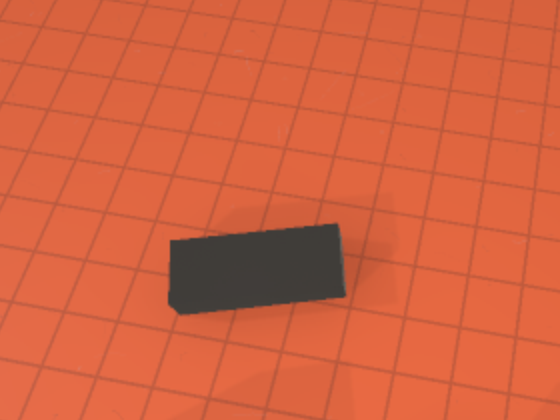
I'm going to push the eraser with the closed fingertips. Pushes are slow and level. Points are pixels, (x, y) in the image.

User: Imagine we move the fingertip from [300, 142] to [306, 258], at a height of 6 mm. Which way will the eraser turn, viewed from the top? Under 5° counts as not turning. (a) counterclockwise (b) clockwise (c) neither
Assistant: b
